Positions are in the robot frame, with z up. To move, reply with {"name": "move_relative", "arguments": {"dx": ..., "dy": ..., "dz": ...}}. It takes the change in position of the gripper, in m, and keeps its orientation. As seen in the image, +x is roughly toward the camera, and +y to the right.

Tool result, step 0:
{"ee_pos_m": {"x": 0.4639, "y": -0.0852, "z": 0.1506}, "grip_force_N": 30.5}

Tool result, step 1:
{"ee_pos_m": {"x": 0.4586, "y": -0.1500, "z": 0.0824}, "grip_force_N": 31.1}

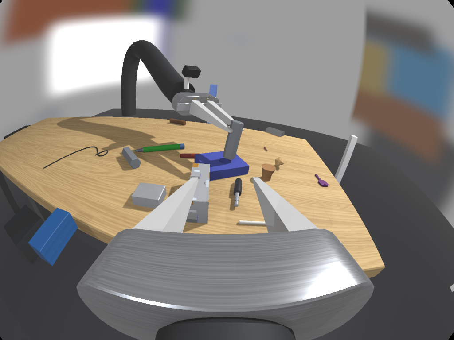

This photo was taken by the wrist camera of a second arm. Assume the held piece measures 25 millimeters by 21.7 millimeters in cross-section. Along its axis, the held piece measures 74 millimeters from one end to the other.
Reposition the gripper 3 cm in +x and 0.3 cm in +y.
{"name": "move_relative", "arguments": {"dx": 0.0300, "dy": 0.0030, "dz": 0.0000}}
